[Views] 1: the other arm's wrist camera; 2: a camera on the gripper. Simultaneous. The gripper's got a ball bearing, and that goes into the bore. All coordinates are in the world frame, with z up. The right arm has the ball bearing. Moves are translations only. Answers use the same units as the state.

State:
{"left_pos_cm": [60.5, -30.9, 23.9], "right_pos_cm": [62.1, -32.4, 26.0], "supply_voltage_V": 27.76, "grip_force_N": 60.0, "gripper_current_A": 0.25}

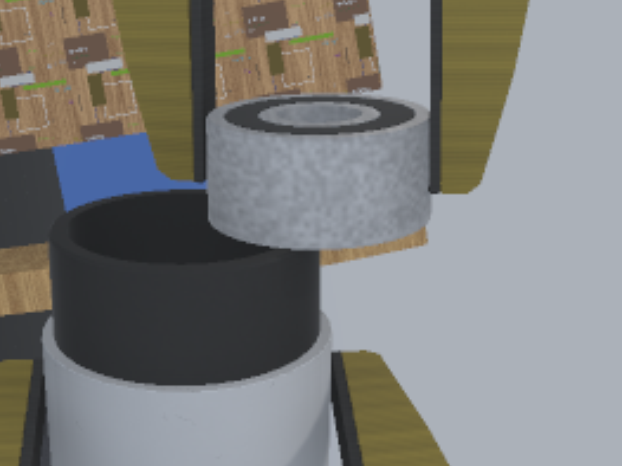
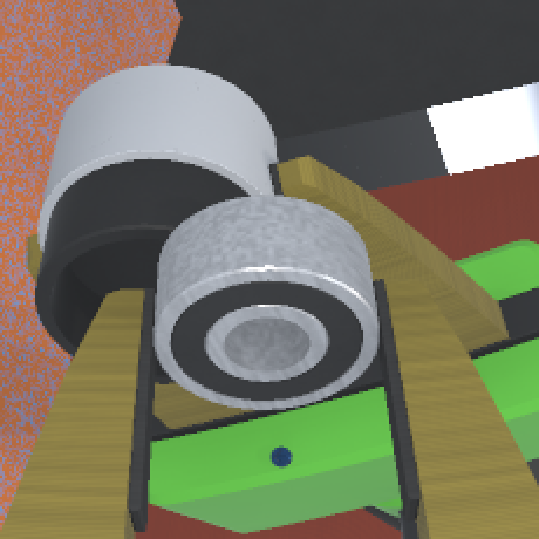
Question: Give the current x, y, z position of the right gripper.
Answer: [62.1, -32.4, 26.0]

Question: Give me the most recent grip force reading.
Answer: 60.0 N
